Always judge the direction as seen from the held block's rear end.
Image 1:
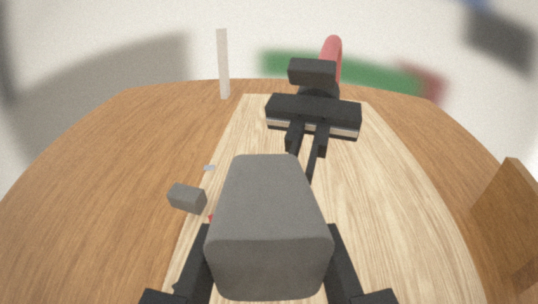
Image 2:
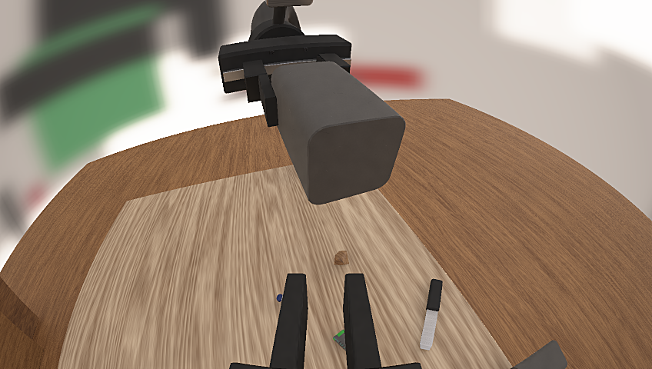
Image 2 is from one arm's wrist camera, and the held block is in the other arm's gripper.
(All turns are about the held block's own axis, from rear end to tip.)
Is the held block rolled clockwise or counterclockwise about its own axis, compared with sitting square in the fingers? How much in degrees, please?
0 deg
